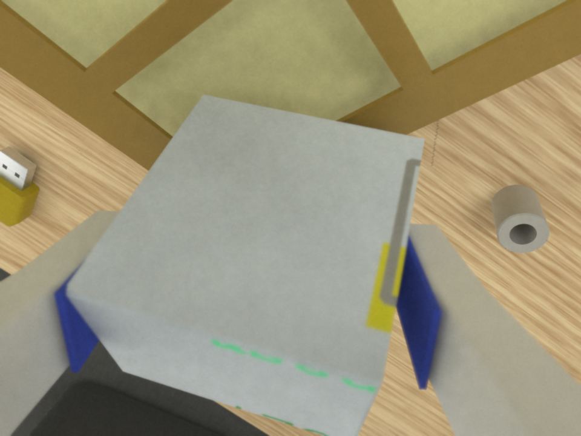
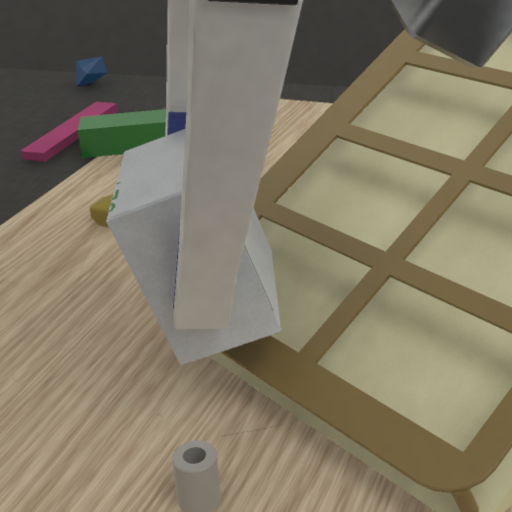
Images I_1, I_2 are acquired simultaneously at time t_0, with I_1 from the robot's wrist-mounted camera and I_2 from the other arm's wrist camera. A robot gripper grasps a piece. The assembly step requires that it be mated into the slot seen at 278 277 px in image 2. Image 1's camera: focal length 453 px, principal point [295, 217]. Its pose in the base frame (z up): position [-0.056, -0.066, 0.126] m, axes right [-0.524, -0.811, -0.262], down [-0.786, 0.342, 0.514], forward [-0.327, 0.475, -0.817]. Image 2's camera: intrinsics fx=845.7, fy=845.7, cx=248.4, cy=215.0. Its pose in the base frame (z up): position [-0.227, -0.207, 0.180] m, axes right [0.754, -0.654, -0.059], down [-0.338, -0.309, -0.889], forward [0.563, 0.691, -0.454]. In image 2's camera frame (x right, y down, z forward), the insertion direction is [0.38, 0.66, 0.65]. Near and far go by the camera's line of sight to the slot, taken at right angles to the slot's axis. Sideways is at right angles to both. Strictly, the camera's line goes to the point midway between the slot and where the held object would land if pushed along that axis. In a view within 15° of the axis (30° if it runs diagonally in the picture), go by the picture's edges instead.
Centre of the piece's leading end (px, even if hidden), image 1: [307, 167]
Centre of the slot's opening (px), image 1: [256, 91]
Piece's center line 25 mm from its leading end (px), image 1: [275, 246]
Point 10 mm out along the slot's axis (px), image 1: [253, 121]
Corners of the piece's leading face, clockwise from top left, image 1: [207, 95], [421, 138], [393, 230], [222, 189]
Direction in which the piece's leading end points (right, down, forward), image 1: [0.28, -0.74, 0.61]
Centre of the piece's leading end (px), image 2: [230, 305]
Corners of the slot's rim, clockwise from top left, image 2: [260, 214], [372, 266], [298, 352], [191, 287]
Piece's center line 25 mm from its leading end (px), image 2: [201, 243]
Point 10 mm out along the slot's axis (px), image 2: [267, 259]
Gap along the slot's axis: 8.7 mm
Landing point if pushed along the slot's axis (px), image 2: [240, 320]
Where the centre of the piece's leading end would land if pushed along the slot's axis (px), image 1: [307, 143]

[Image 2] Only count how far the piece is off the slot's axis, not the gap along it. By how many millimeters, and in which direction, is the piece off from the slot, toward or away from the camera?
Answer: 7.6 mm toward the camera

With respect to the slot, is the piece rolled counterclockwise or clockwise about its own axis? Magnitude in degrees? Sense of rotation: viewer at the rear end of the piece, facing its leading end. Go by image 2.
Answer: 36° clockwise

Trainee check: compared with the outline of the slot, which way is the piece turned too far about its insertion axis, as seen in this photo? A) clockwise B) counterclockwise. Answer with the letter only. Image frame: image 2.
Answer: A

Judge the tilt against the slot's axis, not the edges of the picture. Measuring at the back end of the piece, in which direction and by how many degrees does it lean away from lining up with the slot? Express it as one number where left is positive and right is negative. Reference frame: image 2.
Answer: -7°

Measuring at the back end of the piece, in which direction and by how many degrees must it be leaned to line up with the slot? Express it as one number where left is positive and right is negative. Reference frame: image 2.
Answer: +7°

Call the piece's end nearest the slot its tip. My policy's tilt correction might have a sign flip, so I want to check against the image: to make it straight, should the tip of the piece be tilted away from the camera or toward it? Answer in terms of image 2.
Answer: The tip should be tilted away from the camera.

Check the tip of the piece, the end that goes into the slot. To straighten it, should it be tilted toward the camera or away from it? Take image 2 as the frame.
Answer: Away from it

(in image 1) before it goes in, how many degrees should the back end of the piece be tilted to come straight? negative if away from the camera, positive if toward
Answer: -2°

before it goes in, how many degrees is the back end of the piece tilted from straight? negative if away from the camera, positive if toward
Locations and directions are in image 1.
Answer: +2°
